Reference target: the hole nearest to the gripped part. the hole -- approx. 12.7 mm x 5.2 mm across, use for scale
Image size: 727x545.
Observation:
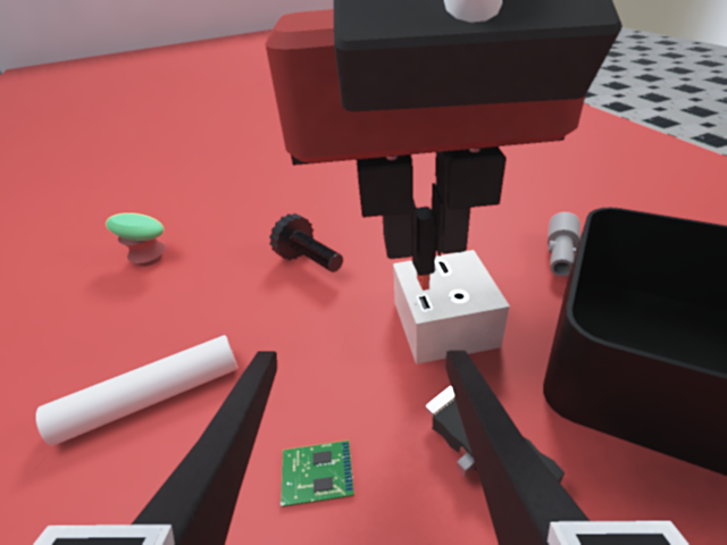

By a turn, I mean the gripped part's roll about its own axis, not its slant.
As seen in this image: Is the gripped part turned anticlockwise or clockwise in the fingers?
Anticlockwise

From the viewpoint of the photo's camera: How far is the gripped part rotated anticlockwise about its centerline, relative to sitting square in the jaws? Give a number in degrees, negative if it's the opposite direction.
8
